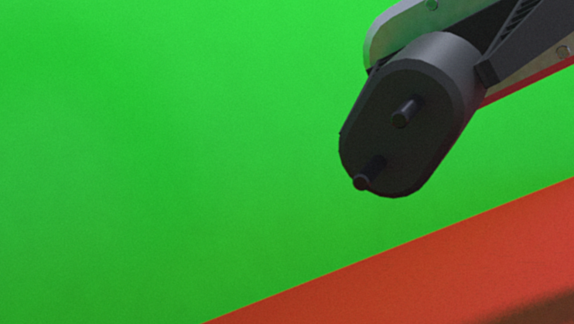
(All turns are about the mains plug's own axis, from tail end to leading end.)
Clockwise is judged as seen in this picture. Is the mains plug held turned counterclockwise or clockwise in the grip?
counterclockwise

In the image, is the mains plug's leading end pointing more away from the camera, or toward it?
toward
